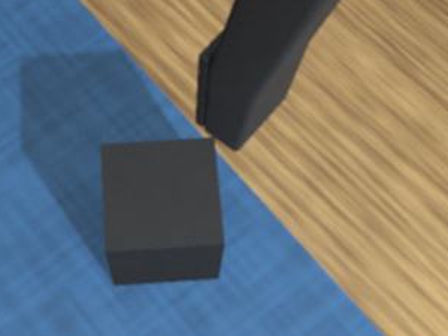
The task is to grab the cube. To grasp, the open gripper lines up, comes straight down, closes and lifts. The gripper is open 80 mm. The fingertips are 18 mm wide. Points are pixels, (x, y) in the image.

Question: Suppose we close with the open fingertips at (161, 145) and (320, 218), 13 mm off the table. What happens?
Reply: A finger catches its edge, and pushes it aside.
